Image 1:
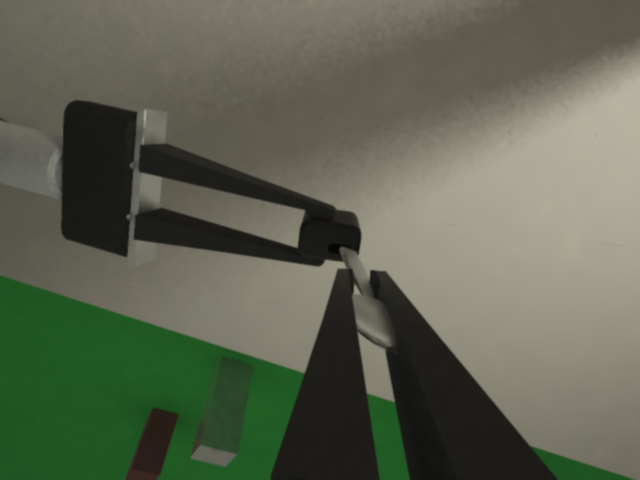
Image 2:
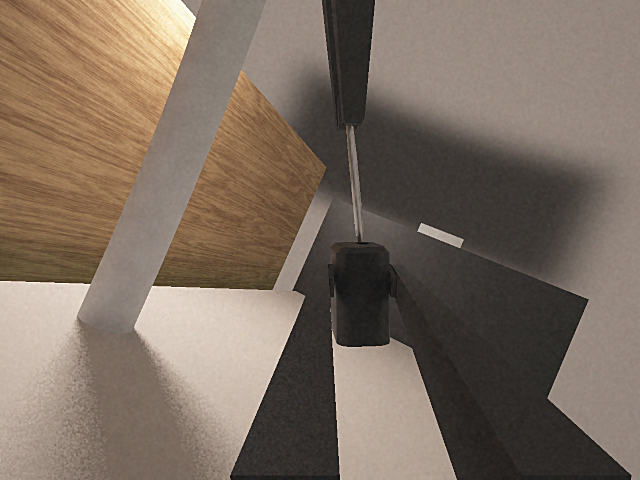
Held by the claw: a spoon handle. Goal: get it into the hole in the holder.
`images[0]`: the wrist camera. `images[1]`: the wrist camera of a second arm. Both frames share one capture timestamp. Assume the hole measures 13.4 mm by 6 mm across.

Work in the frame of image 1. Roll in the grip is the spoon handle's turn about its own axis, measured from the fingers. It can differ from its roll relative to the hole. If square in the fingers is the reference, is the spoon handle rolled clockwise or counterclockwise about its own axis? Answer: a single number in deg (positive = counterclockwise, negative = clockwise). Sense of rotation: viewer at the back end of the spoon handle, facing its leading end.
-19
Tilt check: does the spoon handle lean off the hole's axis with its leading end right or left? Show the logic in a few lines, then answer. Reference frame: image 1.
Leading end at (347, 250)
50 mm back along its center line: (358, 275)
If it were straight, that would be at (351, 282)
The difference has a component of 8.0 px right
At about 2.16 px/mm, that's 8.0 / 2.16 = 3.7 mm
Its back end leans asin(3.7 / 50) = 4° that way, so its leading end points left
=> left
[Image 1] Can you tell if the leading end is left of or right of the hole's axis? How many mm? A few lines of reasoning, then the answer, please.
Leading end at (347, 250), hole at (339, 249)
Gap along the axis ≈ 0.3 mm
Pushed straight in, it lands at (347, 250)
Its miss has a component of 8.3 px right
Scale that way ≈ 1.72 px/mm
Offset = 8.3 / 1.72 = 4.8 mm
=> 4.8 mm right
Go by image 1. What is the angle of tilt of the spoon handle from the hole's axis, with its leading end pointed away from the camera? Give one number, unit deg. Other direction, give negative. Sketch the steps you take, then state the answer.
Leading end at (347, 250)
50 mm back along its center line: (358, 275)
If it were straight, that would be at (351, 282)
The difference has a component of 6.2 px towards the camera
At about 2.02 px/mm, that's 6.2 / 2.02 = 3.1 mm
Its back end leans asin(3.1 / 50) = 4° that way, so its leading end points away from the camera
=> 4
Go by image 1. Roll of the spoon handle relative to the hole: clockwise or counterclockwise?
clockwise
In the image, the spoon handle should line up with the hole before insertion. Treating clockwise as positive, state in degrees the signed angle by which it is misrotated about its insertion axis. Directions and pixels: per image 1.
+15°
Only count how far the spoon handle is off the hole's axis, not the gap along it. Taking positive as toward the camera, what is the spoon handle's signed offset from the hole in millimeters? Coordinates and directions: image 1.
-0.9 mm
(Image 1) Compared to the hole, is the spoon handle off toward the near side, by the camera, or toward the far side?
Toward the far side, 0.9 mm.
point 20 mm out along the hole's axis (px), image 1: (339, 260)
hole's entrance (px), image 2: (362, 243)
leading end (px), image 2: (360, 241)
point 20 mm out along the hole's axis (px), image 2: (362, 200)
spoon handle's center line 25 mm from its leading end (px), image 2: (355, 189)
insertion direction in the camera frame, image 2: [0.01, 1.00, 0.05]
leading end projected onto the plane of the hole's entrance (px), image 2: (360, 242)
